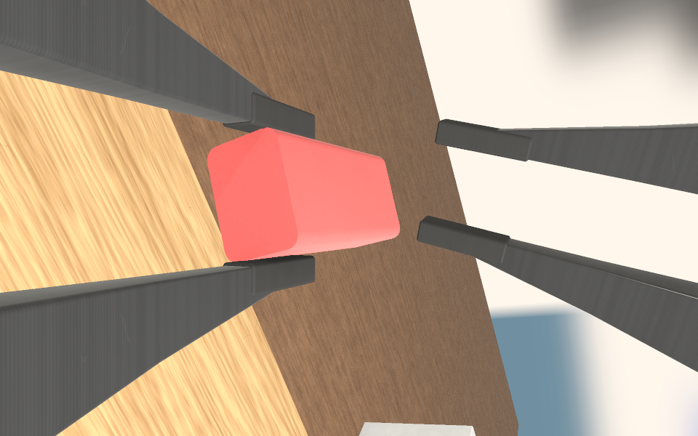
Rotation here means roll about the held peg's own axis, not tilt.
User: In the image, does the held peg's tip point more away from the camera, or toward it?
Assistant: away
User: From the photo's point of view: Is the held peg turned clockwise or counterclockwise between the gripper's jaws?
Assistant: counterclockwise
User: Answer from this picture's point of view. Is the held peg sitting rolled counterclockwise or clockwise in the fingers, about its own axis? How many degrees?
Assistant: counterclockwise, 13.8°
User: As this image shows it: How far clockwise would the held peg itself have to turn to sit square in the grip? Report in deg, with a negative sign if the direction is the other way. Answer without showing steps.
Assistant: 13.8
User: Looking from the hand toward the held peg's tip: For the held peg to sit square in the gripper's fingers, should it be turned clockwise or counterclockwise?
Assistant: clockwise
